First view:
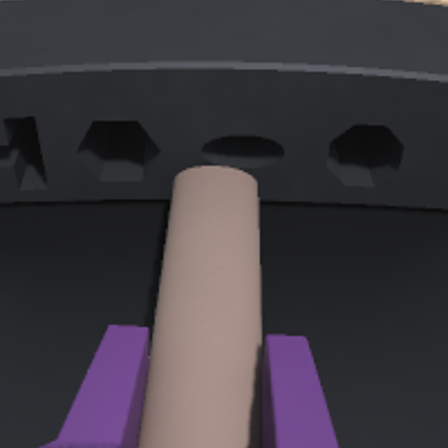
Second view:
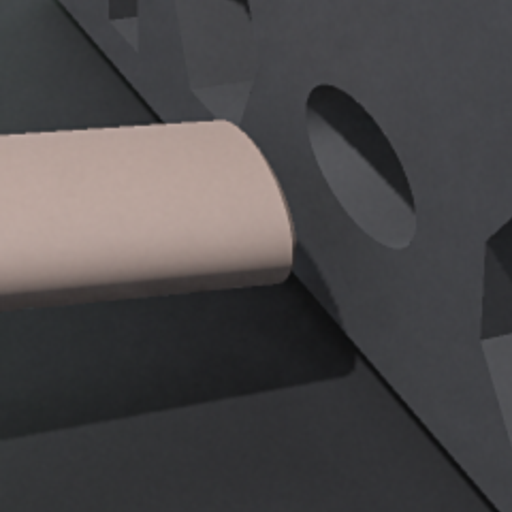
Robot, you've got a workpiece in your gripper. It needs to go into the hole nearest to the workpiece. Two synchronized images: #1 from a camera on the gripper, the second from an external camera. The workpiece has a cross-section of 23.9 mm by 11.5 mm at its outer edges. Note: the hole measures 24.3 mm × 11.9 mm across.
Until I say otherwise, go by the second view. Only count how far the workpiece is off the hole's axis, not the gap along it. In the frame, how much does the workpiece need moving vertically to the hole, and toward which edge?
1.4 mm, toward the top edge

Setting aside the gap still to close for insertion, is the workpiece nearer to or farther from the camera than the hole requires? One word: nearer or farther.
farther

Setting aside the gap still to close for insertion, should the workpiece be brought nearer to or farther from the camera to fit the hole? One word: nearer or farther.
nearer

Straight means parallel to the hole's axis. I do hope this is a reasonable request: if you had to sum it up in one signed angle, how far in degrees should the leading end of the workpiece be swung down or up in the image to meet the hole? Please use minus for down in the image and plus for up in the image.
+5°

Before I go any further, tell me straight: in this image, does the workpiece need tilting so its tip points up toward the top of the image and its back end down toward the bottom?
Yes

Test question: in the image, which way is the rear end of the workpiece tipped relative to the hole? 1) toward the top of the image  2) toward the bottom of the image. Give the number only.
1
